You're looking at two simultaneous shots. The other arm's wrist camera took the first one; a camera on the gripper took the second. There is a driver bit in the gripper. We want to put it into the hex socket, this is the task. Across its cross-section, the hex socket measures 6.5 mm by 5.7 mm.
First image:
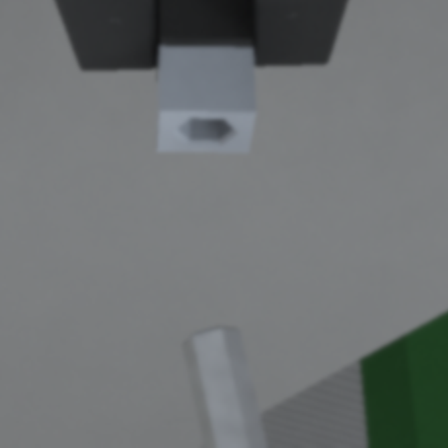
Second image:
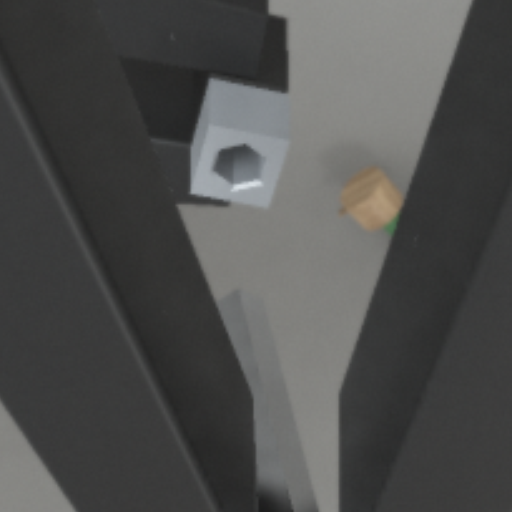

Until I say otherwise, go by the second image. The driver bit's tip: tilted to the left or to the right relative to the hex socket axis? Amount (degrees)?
8° left
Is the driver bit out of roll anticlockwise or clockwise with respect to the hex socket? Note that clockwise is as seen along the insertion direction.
anticlockwise
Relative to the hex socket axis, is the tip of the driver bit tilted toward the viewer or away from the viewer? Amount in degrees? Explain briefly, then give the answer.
If it were straight, the driver bit would be seen about 45° from end-on
It's seen about 35° from end-on
Its rear end leans 45 - 35 = 10° toward the viewer, so its tip points away from the viewer
Final answer: 10° away
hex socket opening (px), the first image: (205, 132)
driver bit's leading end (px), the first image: (210, 334)
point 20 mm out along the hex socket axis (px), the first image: (209, 301)
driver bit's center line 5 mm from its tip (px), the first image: (221, 382)
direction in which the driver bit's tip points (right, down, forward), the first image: [-0.23, -0.85, 0.48]
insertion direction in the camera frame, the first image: [-0.03, -0.81, 0.58]
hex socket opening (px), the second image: (239, 167)
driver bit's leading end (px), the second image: (238, 310)
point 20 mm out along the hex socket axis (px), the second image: (239, 287)
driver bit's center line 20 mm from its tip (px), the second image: (265, 421)
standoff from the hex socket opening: 23.5 mm
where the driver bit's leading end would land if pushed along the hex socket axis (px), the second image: (238, 167)
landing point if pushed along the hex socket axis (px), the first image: (205, 132)
